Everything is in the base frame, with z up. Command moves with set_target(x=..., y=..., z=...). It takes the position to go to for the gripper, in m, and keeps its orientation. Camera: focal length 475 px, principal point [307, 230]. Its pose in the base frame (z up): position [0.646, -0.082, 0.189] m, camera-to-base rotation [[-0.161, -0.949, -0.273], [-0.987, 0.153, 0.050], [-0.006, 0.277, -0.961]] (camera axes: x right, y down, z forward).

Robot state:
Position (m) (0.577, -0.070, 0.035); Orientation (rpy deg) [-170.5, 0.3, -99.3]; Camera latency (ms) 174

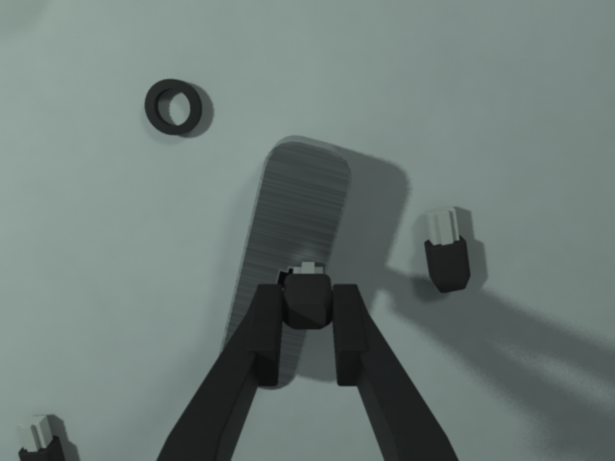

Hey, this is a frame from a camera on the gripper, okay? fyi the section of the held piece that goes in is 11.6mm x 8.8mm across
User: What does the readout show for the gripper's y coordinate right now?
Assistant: -0.070 m
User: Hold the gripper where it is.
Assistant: set_target(x=0.577, y=-0.070, z=0.035)
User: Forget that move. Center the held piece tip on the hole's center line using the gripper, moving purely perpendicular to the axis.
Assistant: set_target(x=0.574, y=-0.063, z=0.035)
